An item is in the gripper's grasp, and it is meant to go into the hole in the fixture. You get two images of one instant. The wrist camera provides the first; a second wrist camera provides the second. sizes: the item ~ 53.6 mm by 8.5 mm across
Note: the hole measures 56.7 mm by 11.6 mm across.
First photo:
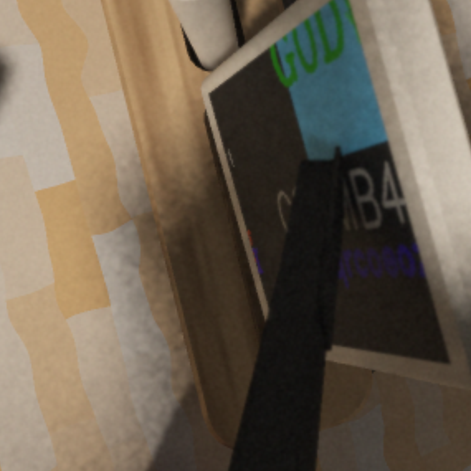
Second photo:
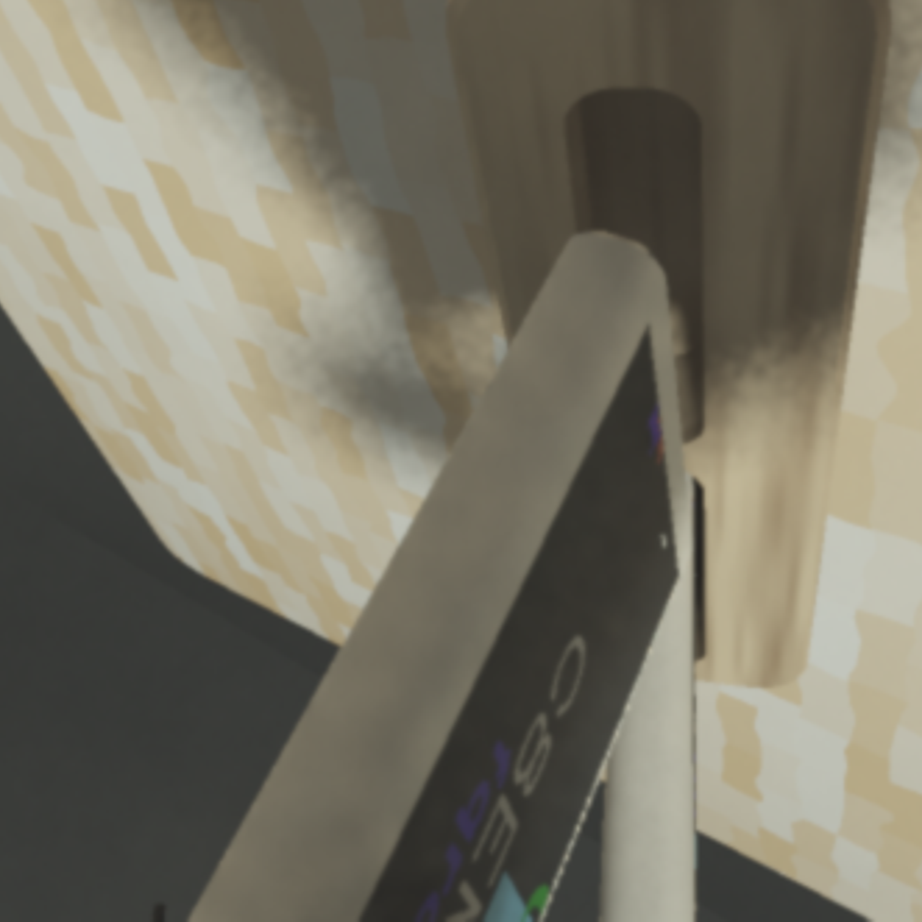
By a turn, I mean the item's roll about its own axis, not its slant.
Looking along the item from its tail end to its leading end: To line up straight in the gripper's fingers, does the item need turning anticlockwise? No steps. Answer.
no

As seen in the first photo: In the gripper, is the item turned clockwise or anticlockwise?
anticlockwise
